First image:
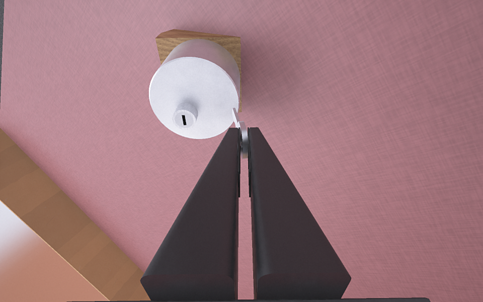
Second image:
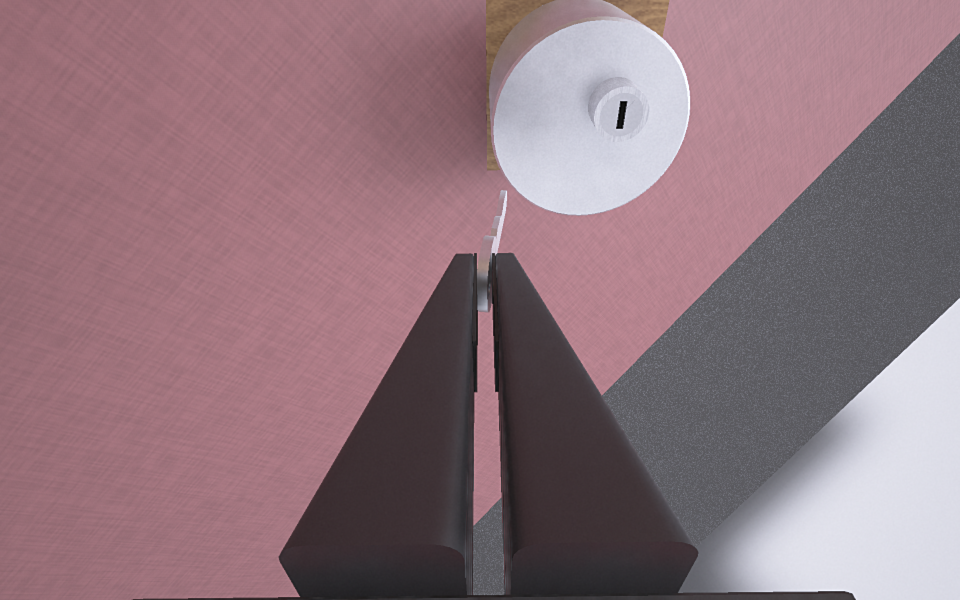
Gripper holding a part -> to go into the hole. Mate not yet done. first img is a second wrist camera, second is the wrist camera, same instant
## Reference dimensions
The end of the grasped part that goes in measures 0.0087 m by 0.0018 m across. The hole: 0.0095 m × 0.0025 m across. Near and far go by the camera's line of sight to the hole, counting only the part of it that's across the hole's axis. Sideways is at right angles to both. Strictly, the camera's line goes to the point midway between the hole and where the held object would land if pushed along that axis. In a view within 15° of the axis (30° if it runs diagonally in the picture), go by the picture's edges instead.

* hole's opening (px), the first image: [184, 120]
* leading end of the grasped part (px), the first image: [233, 112]
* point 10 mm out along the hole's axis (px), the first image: [181, 126]
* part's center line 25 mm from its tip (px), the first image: [238, 127]
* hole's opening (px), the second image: [621, 115]
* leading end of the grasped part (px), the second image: [504, 193]
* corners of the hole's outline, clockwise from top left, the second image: [620, 101], [627, 101], [623, 128], [615, 129]
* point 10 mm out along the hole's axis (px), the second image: [628, 124]
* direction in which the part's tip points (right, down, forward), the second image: [0.15, -0.70, 0.70]
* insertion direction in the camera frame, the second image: [-0.01, -0.61, 0.79]
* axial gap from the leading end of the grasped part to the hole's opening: 21 mm
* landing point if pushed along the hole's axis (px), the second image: [502, 167]
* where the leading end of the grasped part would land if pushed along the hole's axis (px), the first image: [234, 98]
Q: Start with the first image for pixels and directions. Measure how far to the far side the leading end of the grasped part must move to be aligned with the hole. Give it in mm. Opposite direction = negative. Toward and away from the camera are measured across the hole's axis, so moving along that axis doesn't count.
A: 29
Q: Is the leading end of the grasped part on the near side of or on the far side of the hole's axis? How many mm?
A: 29 mm to the near side
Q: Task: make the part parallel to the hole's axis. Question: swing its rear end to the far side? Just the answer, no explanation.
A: yes
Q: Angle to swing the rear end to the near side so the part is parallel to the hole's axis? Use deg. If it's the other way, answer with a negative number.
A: -9
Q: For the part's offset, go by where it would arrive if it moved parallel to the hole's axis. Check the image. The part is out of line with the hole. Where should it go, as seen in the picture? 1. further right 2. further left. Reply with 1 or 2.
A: 2
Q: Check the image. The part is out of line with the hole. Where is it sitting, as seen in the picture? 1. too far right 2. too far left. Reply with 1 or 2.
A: 1
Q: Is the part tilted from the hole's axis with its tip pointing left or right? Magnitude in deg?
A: 7° left
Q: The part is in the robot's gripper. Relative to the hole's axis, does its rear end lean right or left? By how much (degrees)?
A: 7° right
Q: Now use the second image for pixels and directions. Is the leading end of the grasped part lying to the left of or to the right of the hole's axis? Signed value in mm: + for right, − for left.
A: -45
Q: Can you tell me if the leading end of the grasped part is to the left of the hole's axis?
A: yes
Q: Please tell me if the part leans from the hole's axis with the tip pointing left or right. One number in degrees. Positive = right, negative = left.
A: 11
